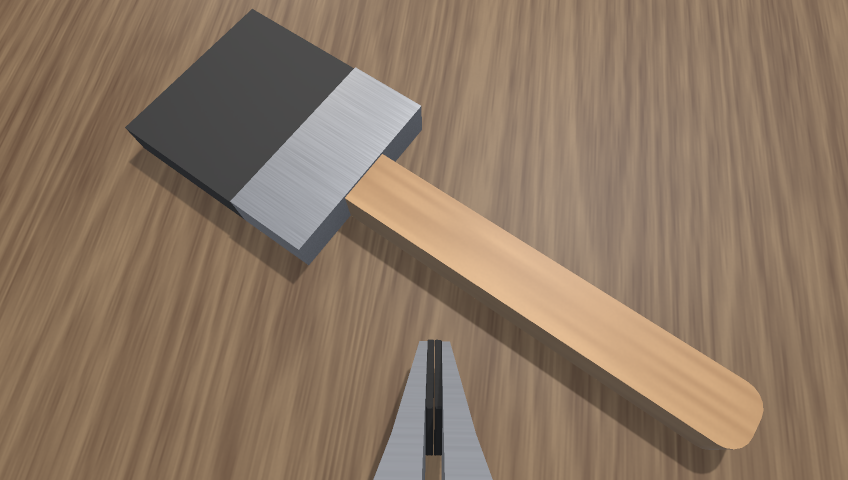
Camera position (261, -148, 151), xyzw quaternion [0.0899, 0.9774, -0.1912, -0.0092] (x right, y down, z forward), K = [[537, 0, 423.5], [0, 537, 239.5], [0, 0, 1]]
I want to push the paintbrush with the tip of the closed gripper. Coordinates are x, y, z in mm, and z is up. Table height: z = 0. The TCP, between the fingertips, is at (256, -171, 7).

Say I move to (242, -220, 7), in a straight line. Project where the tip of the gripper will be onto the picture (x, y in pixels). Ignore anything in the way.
(451, 189)

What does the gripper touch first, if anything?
The paintbrush

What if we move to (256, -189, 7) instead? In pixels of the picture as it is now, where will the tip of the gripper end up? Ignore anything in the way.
(422, 298)
